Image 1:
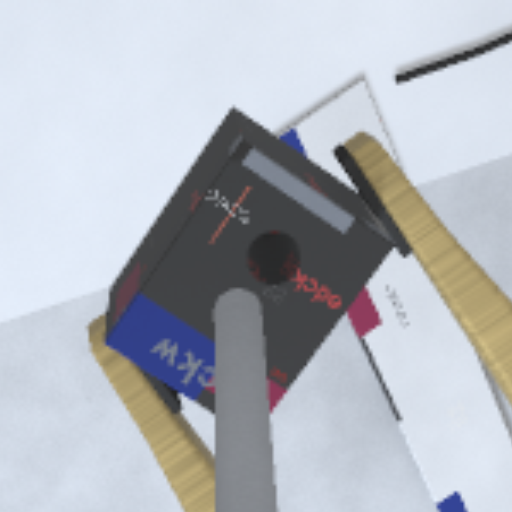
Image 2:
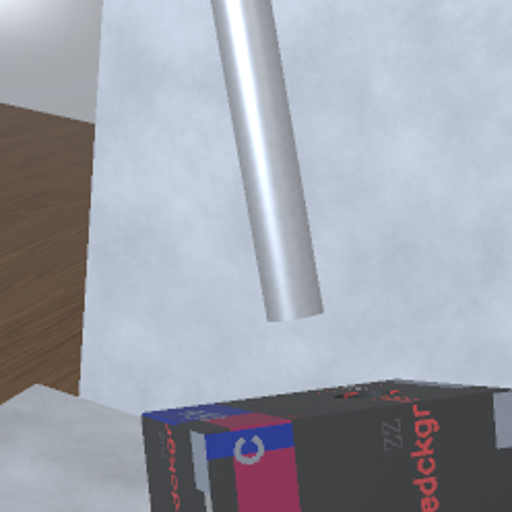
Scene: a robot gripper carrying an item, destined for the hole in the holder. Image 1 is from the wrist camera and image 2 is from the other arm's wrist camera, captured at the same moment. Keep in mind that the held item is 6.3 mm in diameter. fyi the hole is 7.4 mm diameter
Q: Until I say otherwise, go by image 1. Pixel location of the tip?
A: [237, 311]

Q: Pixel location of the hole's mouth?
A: [273, 258]

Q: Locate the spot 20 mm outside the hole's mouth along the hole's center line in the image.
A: [283, 292]

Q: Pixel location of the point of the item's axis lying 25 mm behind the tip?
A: [240, 383]

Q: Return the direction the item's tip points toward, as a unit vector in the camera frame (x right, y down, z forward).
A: [0.06, -0.50, 0.86]

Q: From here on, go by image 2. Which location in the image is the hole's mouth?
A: [367, 394]

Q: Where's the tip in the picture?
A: [295, 316]

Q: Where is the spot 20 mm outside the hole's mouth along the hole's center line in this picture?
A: [350, 213]

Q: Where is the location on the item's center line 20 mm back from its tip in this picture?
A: [263, 132]

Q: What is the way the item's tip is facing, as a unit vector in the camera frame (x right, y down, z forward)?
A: [0.18, 0.97, 0.14]

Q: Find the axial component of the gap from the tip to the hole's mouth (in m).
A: 0.0093 m

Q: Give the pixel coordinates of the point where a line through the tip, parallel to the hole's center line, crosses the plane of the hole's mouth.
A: [303, 401]

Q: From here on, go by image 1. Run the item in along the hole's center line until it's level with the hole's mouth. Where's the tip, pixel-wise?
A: [234, 294]

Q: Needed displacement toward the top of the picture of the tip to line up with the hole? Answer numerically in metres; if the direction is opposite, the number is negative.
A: 0.0051

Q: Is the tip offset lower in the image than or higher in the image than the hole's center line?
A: lower

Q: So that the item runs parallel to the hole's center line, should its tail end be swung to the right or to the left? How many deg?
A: right, 1.3°

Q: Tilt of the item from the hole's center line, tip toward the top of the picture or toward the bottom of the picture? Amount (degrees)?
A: up, 5.9°

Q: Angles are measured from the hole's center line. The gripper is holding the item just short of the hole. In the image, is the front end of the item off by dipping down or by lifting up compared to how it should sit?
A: up

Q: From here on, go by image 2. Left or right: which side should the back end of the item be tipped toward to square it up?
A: Right

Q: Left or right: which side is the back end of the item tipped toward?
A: Left
